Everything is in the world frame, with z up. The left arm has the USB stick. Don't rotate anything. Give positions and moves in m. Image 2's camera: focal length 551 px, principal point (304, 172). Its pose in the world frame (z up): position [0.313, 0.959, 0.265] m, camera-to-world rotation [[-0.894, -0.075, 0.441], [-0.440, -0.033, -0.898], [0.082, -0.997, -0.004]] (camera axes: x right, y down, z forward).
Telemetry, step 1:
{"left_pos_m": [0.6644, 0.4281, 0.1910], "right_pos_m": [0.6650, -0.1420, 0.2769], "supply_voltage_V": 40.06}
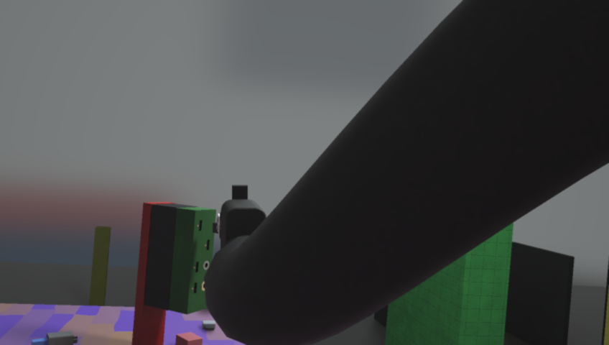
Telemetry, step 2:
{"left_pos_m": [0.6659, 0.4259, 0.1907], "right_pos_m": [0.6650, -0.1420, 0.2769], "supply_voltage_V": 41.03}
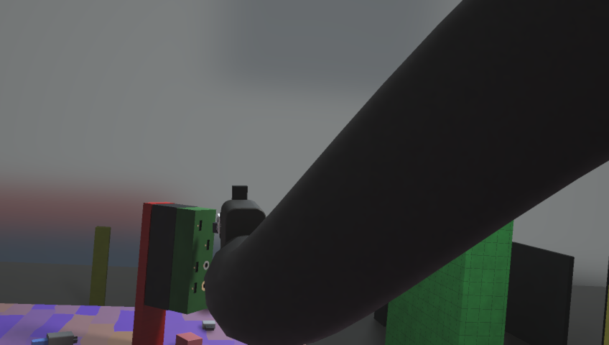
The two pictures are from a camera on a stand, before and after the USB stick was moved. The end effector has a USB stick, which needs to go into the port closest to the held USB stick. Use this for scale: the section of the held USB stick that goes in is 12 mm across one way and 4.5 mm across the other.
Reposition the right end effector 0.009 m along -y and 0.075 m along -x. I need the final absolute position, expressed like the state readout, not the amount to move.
[0.5900, -0.1510, 0.2769]
